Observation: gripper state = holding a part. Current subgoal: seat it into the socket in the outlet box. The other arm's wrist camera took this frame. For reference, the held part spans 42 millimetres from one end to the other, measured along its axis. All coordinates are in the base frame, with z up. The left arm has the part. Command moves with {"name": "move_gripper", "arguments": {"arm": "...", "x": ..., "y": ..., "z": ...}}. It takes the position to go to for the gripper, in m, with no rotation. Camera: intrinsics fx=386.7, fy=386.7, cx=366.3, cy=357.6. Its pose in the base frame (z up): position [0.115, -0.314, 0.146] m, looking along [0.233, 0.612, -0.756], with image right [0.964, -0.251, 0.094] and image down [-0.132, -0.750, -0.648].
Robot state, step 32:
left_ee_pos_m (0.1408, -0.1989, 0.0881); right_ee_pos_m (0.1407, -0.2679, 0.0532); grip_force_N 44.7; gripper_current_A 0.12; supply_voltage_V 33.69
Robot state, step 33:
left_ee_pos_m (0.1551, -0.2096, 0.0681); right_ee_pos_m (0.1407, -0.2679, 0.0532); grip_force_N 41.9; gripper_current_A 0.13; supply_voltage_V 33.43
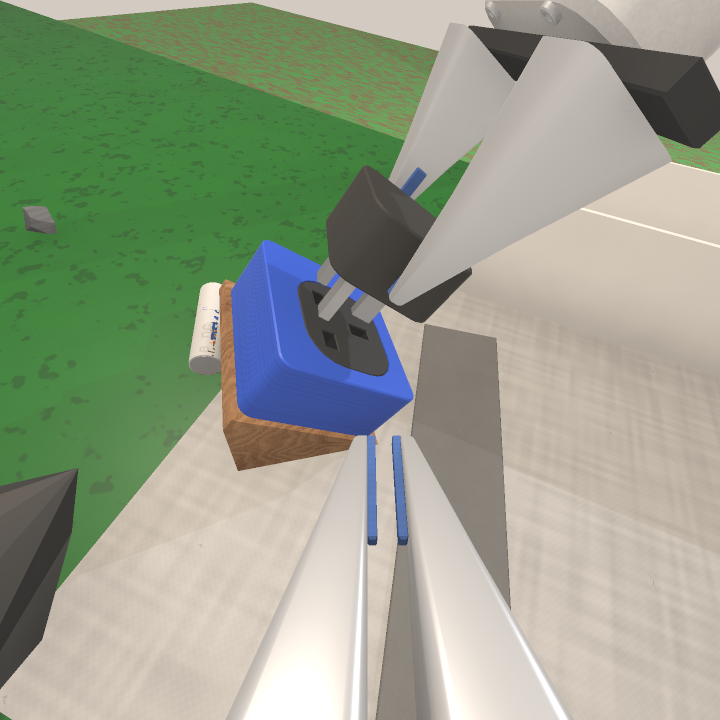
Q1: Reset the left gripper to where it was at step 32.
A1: {"name": "move_gripper", "arguments": {"arm": "left", "x": 0.1408, "y": -0.1989, "z": 0.0881}}
